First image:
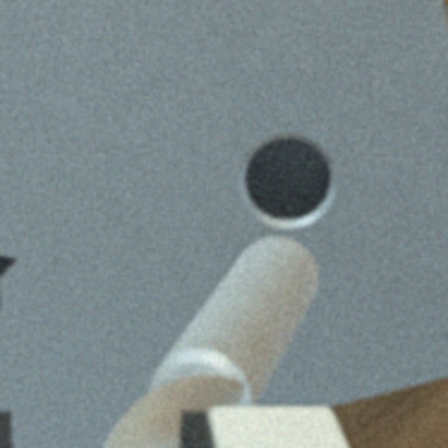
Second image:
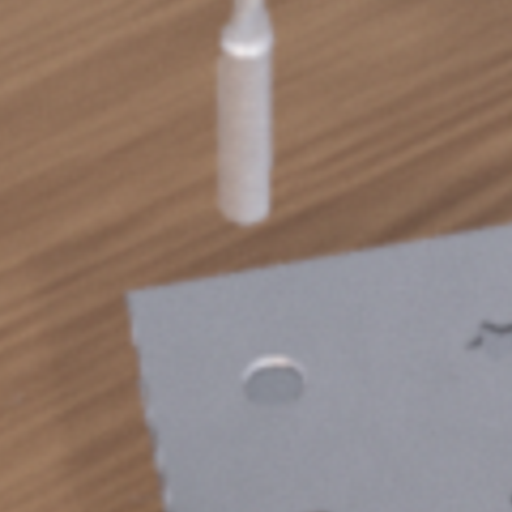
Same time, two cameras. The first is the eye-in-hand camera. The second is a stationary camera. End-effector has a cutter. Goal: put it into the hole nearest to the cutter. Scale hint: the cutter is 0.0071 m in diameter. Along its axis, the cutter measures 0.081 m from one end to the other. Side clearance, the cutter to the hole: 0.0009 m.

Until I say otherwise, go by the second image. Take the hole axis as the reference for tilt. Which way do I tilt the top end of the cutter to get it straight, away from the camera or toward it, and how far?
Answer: Away from the camera, 5.8 degrees
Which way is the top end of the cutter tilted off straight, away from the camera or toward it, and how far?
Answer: Toward the camera, 5.8 degrees
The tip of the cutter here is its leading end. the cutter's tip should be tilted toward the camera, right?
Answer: yes
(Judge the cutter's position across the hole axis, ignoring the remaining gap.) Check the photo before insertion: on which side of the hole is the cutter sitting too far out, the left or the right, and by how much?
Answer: The left, 1.1 mm
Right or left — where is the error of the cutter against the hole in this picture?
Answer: Left
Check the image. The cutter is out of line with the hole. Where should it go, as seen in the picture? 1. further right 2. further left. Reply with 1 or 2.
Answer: 1
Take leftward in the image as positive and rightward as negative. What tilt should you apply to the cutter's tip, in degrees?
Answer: -5.3°
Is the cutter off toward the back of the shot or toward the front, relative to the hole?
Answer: Toward the front
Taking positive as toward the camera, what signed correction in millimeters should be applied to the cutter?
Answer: -2.4 mm
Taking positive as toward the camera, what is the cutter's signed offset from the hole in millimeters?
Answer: +2.4 mm
